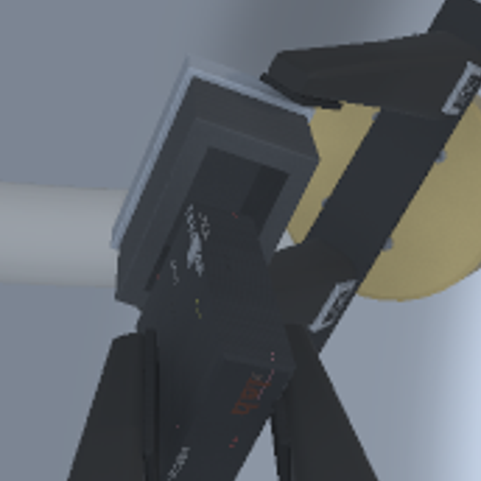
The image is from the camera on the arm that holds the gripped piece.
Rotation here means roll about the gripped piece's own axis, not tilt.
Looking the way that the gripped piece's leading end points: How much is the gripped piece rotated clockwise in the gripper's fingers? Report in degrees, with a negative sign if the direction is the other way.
25
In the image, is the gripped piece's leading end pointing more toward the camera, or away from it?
away
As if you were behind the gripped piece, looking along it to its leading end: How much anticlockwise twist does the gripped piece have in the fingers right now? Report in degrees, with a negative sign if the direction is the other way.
-25
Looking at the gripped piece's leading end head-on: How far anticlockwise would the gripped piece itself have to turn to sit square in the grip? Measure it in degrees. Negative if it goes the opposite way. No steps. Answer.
-25
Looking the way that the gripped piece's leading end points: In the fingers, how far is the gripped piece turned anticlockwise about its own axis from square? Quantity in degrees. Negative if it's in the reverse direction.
-25
